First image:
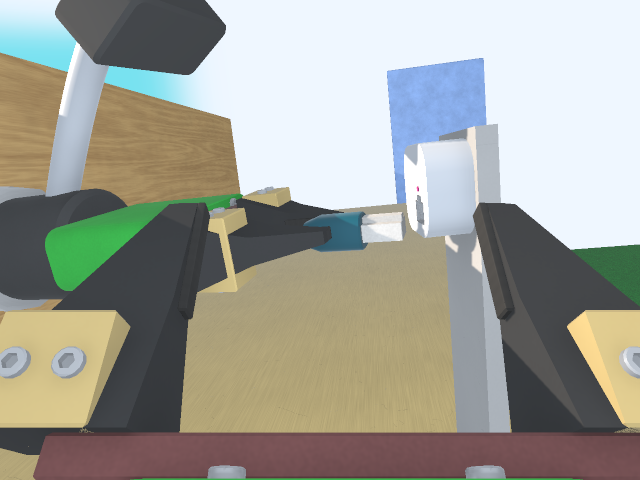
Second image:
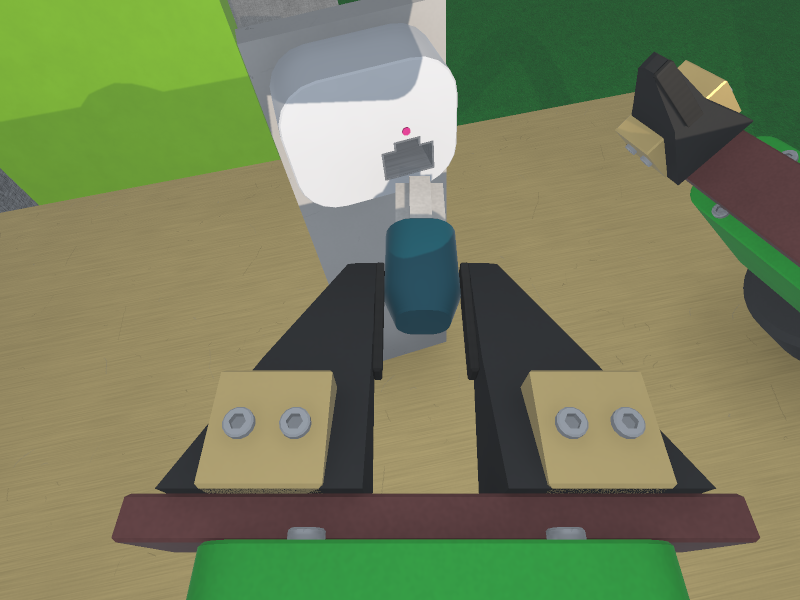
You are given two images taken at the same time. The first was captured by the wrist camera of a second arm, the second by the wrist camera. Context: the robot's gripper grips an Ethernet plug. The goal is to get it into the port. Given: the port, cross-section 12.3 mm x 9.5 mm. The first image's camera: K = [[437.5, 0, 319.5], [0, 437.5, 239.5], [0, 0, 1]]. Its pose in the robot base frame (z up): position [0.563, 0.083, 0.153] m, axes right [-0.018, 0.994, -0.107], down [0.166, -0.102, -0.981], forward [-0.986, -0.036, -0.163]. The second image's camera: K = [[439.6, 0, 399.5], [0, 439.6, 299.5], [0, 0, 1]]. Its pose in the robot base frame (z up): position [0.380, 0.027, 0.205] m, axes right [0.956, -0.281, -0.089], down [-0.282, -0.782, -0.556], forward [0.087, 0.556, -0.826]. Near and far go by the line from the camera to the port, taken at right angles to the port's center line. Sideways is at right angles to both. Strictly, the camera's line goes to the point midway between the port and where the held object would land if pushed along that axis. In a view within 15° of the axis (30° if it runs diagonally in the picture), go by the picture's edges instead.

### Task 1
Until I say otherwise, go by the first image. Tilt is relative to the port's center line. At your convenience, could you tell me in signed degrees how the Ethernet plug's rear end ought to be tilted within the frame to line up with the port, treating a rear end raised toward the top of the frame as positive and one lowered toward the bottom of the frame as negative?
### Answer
-2°
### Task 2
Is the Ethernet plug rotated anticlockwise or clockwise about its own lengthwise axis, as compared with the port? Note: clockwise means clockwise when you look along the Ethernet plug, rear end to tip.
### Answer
clockwise
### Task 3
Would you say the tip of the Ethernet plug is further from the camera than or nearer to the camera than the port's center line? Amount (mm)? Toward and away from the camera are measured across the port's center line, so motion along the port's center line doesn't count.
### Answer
further, 0.4 mm
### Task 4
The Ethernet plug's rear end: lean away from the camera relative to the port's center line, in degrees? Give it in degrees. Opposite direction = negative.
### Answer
16
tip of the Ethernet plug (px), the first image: (403, 227)
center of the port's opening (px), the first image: (420, 212)
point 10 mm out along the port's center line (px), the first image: (392, 215)
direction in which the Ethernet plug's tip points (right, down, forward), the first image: [0.95, -0.06, -0.31]
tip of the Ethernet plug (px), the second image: (418, 192)
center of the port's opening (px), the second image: (408, 161)
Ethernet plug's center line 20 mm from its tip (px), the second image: (420, 254)
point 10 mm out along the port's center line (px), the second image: (421, 186)
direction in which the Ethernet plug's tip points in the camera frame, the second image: [0.00, -0.83, 0.55]
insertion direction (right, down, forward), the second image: [-0.28, -0.78, 0.56]
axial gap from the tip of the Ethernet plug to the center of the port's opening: 6.4 mm
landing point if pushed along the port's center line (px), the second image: (411, 176)
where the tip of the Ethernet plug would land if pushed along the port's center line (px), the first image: (421, 225)
